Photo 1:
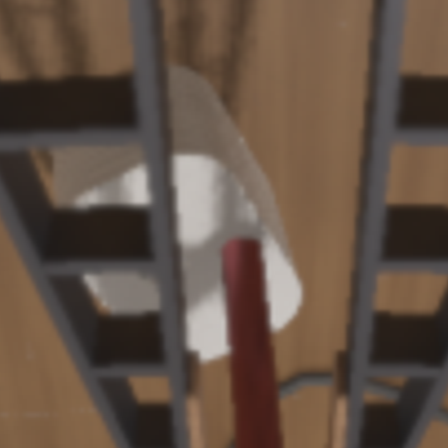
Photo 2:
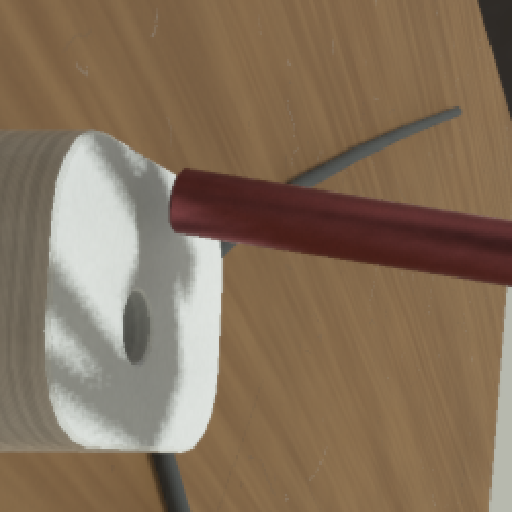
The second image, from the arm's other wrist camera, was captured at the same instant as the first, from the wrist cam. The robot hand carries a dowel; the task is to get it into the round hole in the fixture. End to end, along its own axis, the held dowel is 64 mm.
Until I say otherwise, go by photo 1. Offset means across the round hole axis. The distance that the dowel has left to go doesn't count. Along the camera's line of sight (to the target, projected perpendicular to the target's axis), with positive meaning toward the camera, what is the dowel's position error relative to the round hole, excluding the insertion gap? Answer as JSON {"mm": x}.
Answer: {"mm": 3.1}
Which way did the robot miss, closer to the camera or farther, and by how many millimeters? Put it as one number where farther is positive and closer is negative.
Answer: -3.1 mm
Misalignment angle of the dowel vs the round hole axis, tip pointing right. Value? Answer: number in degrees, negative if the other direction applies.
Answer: 6
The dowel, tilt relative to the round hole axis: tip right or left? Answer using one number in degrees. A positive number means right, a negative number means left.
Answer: 6
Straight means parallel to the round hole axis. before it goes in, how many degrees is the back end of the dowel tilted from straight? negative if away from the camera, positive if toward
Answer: -8°
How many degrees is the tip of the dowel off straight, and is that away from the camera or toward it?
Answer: 8°, toward the camera
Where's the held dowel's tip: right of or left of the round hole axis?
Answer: right
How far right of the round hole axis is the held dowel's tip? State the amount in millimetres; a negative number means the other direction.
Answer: 12.4
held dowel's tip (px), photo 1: [242, 248]
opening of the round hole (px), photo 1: [162, 266]
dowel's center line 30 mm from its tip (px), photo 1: [257, 418]
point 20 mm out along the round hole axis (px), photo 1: [178, 360]
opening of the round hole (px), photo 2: [138, 327]
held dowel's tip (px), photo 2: [178, 200]
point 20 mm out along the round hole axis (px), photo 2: [342, 327]
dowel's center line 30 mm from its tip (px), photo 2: [478, 248]
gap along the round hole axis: 3.0 mm
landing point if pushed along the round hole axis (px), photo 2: [148, 200]
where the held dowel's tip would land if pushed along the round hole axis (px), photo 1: [238, 236]
